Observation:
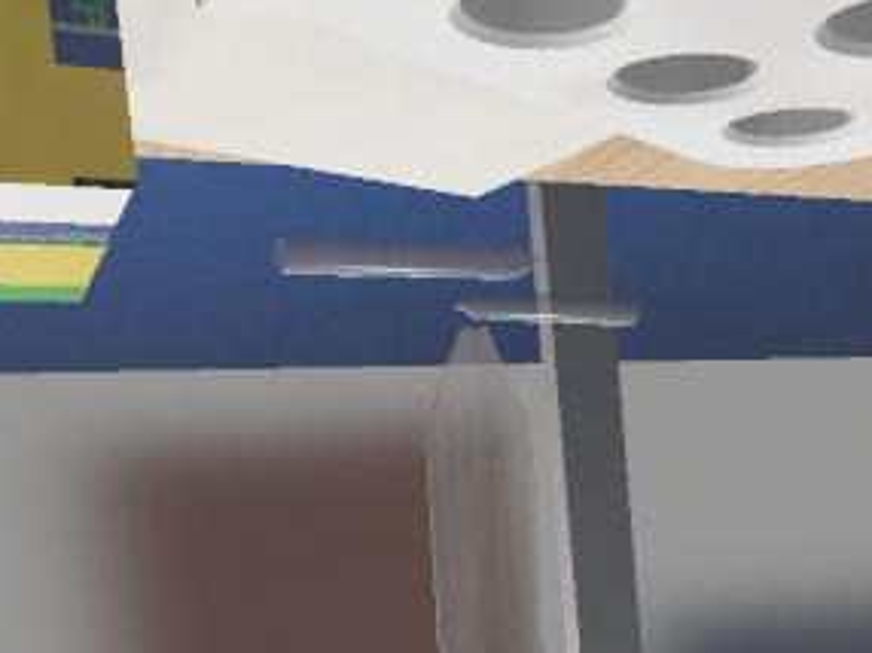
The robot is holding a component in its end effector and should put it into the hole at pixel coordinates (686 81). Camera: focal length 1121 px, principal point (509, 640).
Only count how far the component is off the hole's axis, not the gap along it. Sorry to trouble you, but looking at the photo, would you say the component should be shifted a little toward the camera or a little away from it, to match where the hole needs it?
away
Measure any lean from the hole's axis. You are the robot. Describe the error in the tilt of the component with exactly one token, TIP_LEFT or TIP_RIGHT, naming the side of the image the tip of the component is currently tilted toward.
TIP_LEFT
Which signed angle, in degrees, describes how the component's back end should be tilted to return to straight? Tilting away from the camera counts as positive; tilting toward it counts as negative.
+5°
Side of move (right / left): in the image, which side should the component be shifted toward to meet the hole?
Right
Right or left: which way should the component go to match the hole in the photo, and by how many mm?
Right, 17.4 mm
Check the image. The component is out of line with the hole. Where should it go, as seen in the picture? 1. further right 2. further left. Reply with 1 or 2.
1
